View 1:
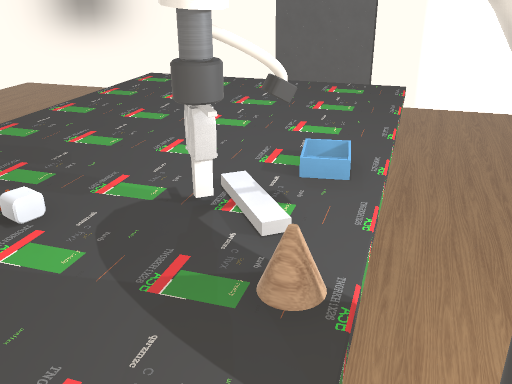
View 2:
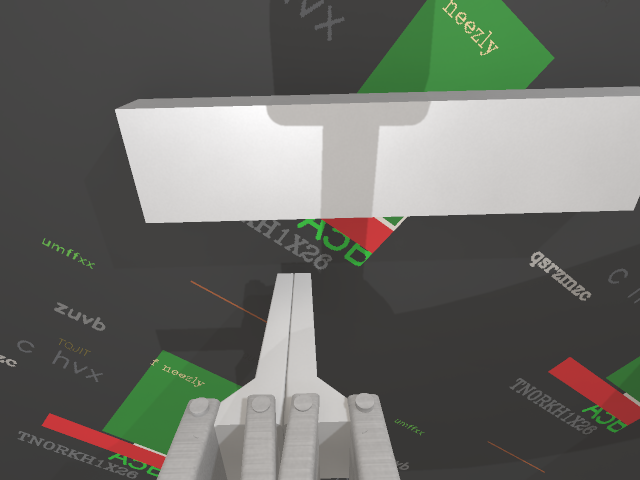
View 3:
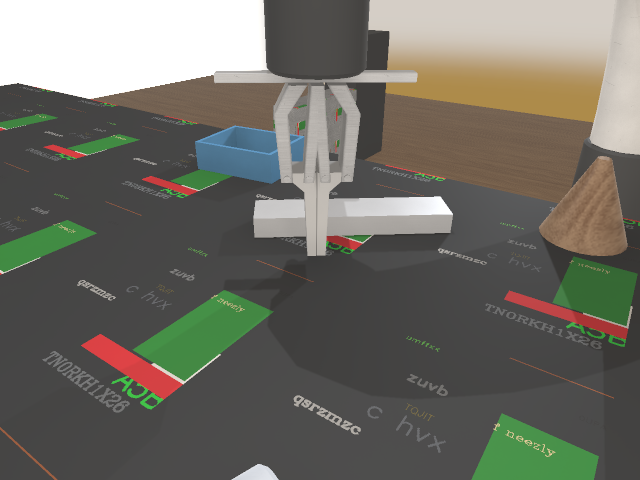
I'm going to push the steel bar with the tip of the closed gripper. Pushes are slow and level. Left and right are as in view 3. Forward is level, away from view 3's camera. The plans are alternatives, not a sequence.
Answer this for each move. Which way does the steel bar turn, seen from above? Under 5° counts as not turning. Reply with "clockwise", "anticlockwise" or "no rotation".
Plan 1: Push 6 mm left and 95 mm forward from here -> clockwise
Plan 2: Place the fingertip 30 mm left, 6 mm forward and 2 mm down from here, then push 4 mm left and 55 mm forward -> clockwise
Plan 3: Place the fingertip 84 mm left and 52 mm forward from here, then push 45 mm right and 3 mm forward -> no rotation
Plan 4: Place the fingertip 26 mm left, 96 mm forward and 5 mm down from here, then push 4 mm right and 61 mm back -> anticlockwise
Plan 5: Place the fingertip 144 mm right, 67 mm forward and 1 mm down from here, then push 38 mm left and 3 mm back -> no rotation
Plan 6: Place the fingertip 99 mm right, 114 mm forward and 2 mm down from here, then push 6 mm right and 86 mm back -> clockwise
